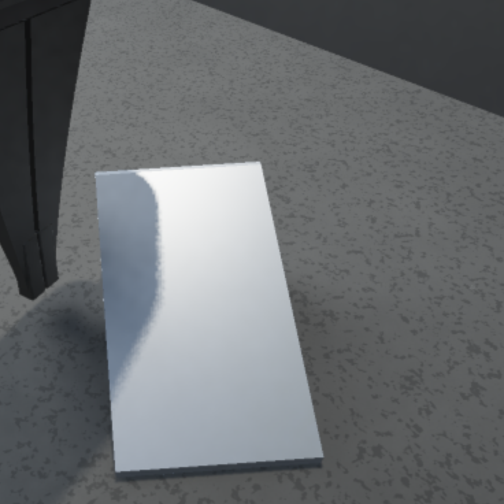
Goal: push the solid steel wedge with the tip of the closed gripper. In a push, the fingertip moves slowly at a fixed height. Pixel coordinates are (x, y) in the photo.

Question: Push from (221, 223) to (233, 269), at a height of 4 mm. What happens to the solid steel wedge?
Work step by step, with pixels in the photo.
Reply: In the photo, it goes mostly down.
The center of mass is at (187, 290). Projected to the push's height, it's at (186, 312).
The push's line passes right of the center of mass.
Pushing down, right of the center of mass, turns it clockwise.
Answer: It slides, and turns clockwise by about 15° (seen from above).
